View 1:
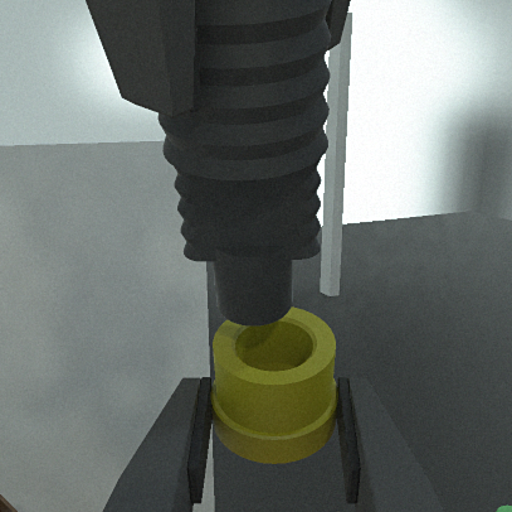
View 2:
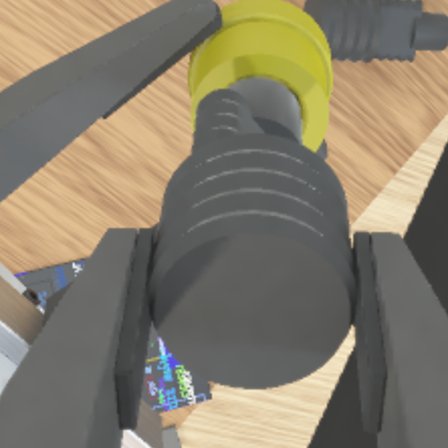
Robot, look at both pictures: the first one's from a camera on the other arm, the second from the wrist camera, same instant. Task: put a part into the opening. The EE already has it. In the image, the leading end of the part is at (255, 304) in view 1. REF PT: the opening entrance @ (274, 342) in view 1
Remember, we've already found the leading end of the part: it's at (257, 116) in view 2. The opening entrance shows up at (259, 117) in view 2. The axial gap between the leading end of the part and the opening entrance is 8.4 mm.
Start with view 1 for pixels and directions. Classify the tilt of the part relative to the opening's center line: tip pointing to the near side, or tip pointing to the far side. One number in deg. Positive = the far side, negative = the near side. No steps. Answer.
-1

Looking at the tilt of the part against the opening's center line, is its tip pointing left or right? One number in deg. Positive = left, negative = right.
-1

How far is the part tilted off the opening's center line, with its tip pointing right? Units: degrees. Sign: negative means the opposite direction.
1

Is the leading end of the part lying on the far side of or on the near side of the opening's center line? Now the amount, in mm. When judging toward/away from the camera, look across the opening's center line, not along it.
far side, 2.8 mm

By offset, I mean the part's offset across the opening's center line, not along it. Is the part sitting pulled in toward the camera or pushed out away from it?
Pushed out away from the camera, 2.8 mm.
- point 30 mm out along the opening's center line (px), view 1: (273, 221)
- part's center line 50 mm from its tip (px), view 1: (240, 56)
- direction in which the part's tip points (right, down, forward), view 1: [0.03, 0.74, 0.67]
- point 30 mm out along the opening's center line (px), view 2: (258, 201)
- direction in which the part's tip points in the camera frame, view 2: [-0.01, -0.56, 0.83]
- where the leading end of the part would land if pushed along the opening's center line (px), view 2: (257, 94)
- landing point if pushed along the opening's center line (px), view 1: (256, 334)
